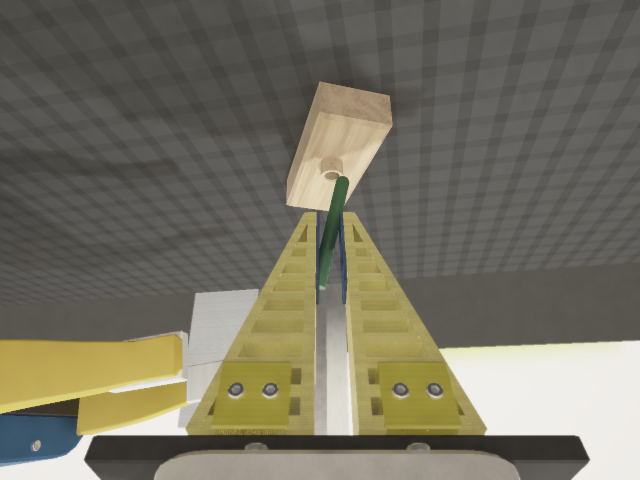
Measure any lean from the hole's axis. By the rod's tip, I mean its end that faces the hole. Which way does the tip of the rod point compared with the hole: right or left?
Right

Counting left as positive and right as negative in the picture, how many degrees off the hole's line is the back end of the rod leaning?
13°

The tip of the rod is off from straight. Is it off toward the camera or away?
toward

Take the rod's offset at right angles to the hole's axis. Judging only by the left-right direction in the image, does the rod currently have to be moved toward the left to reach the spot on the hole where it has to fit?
Yes

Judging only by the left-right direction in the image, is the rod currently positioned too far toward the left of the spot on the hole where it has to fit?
No

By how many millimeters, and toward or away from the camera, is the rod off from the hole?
22.2 mm toward the camera.

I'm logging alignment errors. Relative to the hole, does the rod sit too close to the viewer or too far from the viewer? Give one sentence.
It sits too close to the viewer.
